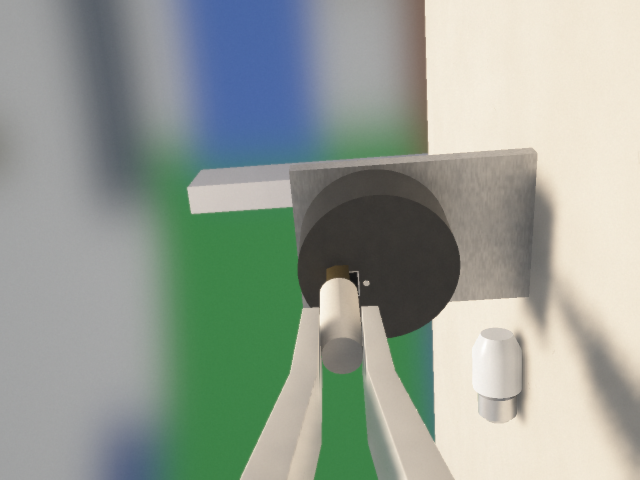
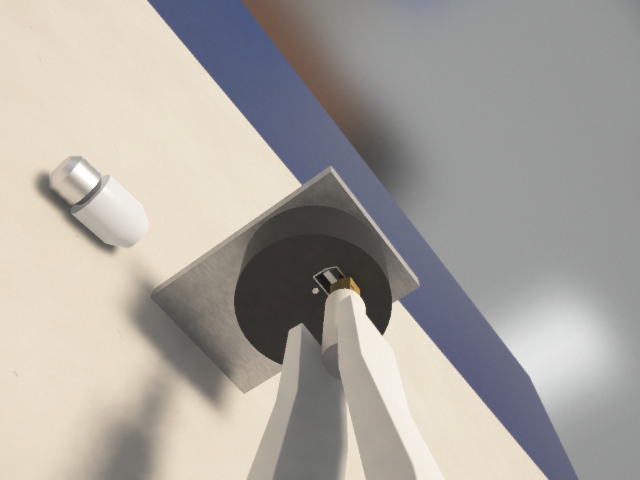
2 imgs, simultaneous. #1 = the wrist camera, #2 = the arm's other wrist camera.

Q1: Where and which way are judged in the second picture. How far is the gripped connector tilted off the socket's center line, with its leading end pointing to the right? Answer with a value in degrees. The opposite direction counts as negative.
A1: 2.2

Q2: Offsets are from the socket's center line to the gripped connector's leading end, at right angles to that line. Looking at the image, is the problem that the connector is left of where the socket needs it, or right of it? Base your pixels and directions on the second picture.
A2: It's right of it.

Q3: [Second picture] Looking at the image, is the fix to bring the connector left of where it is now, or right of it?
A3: The fix is to bring it left.

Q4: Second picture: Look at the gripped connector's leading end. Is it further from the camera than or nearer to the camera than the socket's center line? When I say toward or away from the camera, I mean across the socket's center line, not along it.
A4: further

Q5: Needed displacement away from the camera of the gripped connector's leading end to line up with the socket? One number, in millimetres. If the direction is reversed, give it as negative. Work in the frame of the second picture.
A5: -2.3
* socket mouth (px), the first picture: (346, 284)
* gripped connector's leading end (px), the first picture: (337, 275)
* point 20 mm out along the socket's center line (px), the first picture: (347, 315)
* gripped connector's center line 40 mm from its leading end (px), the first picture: (341, 349)
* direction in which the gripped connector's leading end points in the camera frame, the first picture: [0.00, -0.46, 0.89]
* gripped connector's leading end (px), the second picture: (346, 288)
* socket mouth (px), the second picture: (331, 280)
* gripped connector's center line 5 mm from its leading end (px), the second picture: (345, 295)
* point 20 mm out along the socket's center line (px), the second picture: (331, 311)
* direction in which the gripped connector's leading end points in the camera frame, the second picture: [0.06, -0.40, 0.92]
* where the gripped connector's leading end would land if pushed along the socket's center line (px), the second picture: (345, 285)
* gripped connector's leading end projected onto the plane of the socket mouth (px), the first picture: (337, 272)
